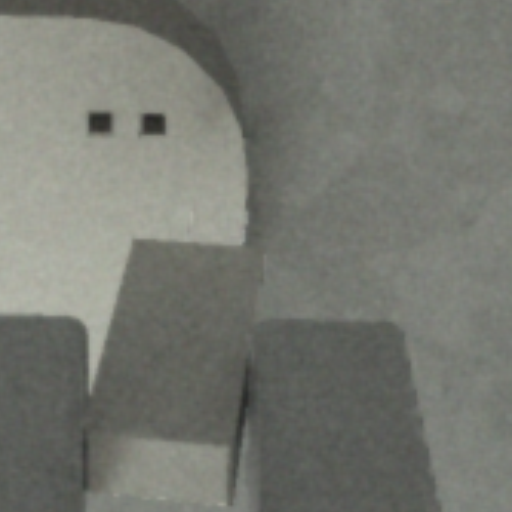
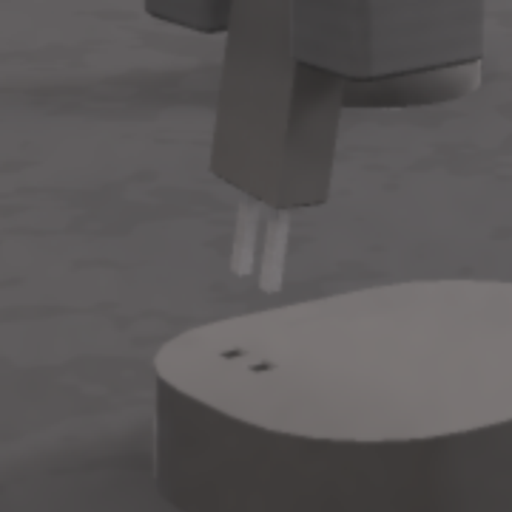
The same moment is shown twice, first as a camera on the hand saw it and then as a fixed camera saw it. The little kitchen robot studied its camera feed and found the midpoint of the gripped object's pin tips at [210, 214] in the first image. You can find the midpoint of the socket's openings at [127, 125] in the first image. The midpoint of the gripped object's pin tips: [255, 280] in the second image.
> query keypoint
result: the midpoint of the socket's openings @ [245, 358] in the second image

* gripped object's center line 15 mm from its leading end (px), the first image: [182, 345]
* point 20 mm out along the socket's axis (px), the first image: [115, 270]
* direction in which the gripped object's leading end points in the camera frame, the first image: [0.23, -0.54, 0.81]
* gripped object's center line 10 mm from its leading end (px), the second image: [273, 148]
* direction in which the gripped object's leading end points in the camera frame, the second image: [-0.15, 0.95, 0.27]
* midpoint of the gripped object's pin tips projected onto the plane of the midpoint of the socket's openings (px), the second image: [254, 325]
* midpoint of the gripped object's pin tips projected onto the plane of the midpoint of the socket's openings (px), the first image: [210, 191]
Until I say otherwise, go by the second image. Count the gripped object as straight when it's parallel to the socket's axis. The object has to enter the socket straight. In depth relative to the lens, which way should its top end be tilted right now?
Away from the lens
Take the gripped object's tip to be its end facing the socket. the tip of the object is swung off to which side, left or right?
left
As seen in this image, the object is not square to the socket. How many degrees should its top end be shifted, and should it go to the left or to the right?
7.0 degrees, to the left
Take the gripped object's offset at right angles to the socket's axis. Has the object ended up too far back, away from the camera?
Yes
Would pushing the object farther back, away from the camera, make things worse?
Yes
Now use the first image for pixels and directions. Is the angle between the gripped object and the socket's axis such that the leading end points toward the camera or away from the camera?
toward
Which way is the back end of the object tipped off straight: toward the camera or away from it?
The back end is tipped away from the camera.
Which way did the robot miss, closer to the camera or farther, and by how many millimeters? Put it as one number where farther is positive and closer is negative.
+4.7 mm
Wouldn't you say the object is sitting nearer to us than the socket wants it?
No
